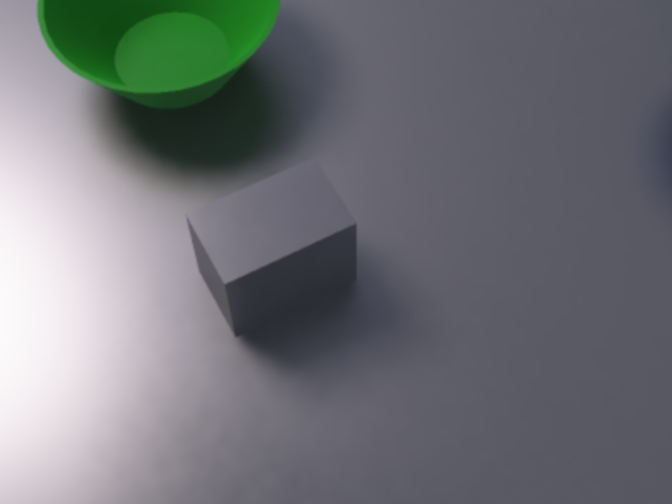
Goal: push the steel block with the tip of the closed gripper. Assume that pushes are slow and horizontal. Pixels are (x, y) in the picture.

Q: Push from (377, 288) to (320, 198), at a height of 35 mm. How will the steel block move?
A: It slides, and turns counterclockwise by about 45° (seen from above).
